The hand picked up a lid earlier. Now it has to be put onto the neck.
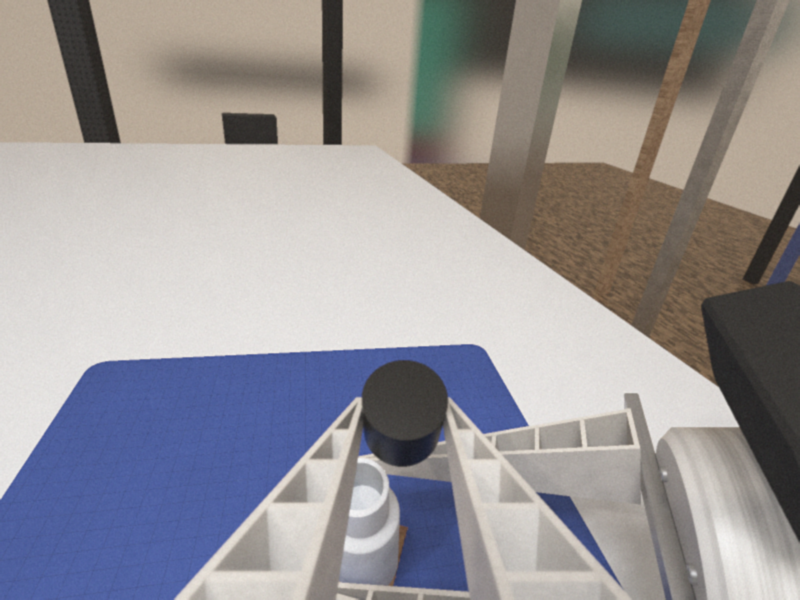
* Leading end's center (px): (401, 428)
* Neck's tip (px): (359, 485)
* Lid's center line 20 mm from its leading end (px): (404, 400)
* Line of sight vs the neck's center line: 25 deg
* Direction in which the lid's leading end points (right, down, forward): [-0.04, 0.62, 0.79]
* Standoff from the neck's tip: 28.9 mm
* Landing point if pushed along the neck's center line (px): (400, 472)
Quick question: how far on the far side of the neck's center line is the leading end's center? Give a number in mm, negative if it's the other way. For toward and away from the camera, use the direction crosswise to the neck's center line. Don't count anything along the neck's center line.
4.0
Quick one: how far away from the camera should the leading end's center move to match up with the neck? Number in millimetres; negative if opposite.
-4.0
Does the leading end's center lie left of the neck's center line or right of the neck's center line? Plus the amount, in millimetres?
Right, 14.7 mm
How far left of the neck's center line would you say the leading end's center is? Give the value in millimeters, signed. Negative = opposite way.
-14.7
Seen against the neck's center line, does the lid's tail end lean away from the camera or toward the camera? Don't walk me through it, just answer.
Toward
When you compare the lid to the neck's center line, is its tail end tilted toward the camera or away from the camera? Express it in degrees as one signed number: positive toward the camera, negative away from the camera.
9
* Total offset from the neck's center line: 15.2 mm
